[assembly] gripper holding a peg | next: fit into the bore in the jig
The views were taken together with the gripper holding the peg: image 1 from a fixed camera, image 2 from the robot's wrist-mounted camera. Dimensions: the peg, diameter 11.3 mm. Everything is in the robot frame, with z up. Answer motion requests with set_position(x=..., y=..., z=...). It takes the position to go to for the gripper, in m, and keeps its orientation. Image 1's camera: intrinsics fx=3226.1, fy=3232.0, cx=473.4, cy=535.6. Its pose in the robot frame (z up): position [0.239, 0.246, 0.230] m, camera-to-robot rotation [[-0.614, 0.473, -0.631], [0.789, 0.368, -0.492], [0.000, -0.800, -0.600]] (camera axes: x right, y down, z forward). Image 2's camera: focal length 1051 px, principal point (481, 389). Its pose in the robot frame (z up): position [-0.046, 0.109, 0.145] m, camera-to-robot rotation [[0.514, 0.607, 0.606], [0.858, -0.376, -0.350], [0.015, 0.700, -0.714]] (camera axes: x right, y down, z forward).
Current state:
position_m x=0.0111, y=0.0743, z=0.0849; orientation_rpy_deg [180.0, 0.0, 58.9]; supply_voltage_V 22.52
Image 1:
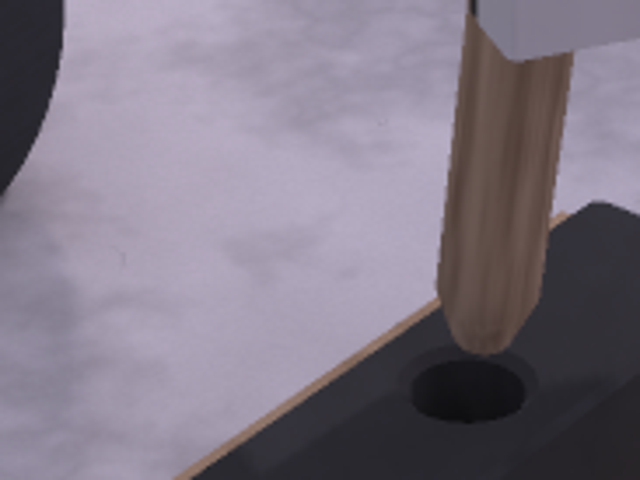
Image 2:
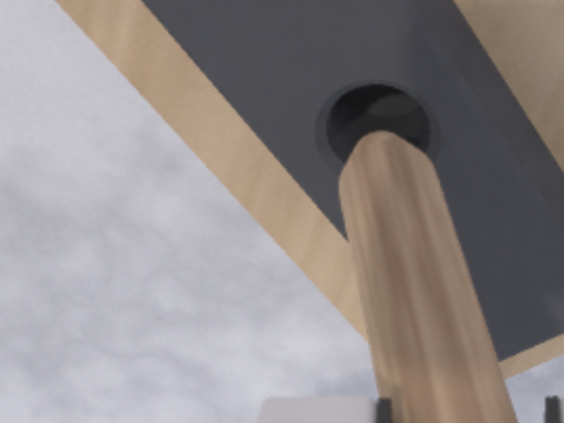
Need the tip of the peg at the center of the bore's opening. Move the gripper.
set_position(x=0.0119, y=0.0730, z=0.0784)
